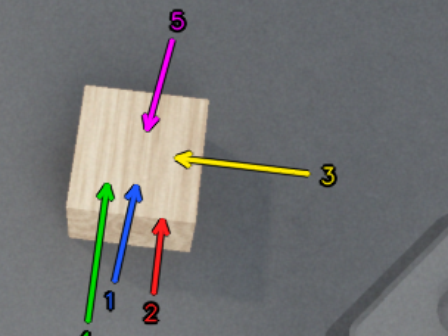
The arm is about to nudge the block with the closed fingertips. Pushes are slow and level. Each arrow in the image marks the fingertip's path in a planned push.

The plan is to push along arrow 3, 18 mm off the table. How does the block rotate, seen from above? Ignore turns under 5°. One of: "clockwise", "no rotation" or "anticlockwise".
anticlockwise
